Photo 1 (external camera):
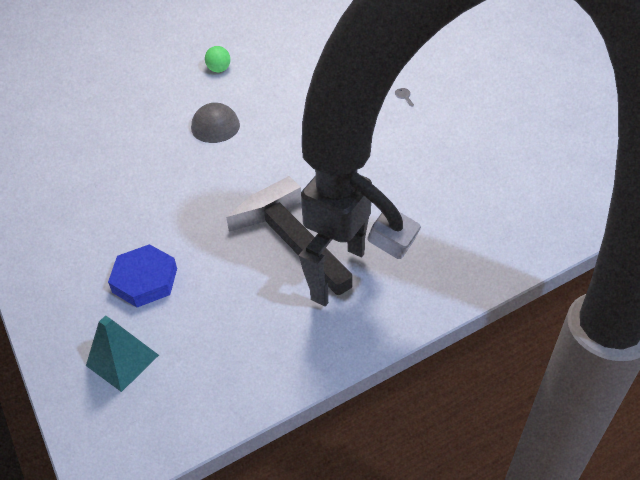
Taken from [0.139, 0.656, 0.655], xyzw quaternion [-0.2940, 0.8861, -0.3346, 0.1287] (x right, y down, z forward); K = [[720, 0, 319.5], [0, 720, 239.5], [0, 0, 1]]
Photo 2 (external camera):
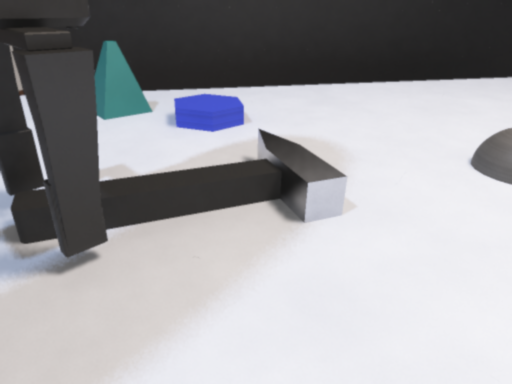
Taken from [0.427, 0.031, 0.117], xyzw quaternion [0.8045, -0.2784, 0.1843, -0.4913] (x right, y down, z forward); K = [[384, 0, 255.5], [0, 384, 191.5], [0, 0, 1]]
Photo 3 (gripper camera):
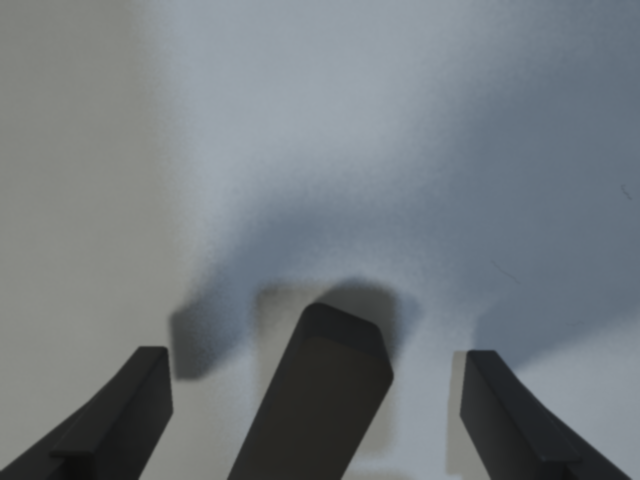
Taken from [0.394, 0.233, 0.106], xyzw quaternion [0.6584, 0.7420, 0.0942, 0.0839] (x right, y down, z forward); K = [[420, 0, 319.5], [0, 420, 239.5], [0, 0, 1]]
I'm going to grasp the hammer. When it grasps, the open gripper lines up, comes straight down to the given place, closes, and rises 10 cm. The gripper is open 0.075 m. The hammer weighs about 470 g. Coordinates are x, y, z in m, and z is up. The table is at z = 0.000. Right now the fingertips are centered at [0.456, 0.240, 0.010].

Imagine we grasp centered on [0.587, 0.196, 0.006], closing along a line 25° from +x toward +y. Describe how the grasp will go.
It's held firmly, and lifts cleanly.
